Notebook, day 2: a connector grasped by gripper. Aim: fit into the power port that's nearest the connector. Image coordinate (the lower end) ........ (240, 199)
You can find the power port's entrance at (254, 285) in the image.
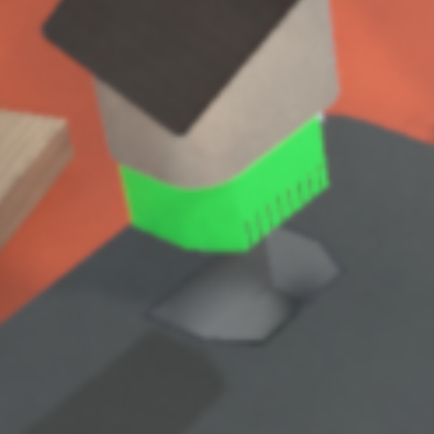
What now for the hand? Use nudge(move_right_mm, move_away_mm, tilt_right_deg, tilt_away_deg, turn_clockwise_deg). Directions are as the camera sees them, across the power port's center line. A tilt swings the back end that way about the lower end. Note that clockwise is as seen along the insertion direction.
nudge(0.0, 0.1, 0, 0, -1)
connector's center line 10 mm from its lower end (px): (228, 130)
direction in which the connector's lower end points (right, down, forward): [0.01, 0.74, 0.67]
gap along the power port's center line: 13.5 mm
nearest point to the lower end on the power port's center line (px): (239, 198)
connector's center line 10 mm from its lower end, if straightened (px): (228, 130)
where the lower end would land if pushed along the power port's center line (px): (254, 285)
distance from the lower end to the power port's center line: 0.1 mm
